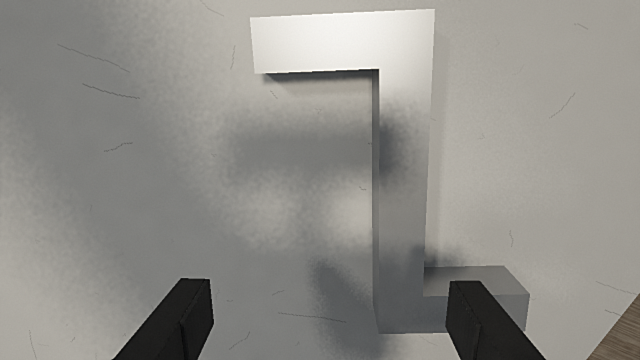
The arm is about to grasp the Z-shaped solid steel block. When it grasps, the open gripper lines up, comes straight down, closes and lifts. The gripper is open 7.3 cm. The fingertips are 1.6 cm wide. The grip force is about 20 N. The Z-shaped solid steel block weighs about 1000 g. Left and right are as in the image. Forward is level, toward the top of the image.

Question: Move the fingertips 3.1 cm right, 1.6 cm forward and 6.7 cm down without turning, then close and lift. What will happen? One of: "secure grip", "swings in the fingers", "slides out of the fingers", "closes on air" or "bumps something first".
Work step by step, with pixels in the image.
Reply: Open fingertips: (316, 189) and (472, 189)
Their height above the table: 1.1 cm
Way in: clear.
The fingers overlap it by 1.5 cm from their tips.
Width at the pads: 2.0 cm
Once gripped, the pads press on it head-on.
Weight: about 1000 g
Center of mass: (397, 183), 0.4 cm horizontally from the middle of where it's gripped
The pads can hold that.
Answer: secure grip

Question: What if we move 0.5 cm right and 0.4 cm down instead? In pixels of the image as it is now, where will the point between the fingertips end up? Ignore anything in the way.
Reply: (343, 295)

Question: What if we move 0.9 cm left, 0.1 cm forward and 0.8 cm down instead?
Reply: (300, 285)

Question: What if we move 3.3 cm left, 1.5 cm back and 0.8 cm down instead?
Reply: (232, 324)

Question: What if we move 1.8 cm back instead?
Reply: (328, 351)

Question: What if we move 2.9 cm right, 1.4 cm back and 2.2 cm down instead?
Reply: (405, 302)

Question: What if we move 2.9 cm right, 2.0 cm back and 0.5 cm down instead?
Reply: (414, 345)
